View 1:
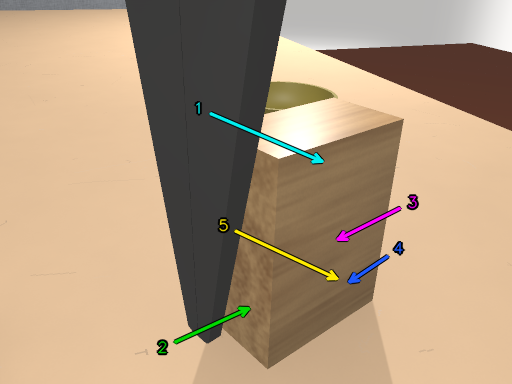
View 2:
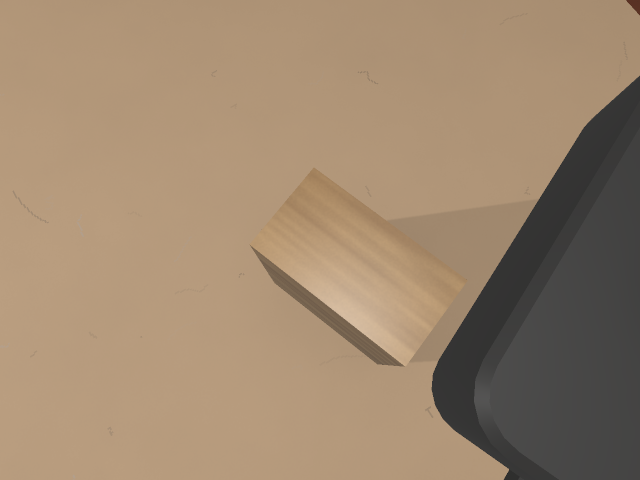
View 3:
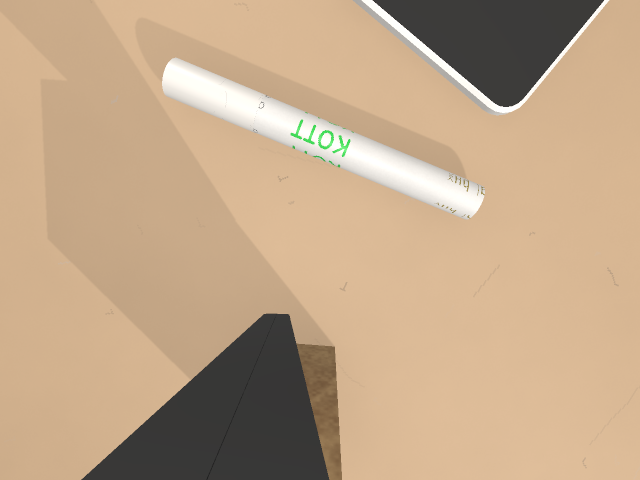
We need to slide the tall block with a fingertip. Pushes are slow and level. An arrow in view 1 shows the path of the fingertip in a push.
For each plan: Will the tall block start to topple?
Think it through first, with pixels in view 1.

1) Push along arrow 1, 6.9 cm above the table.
Center of mass: (302, 225)
Path: (210, 113) to (321, 161)
The push is 6.9 cm up, and the edge of the base is 1.6 cm past the center of mass.
Tipping takes table friction over about 0.2, and most tables have more.
Answer: Yes
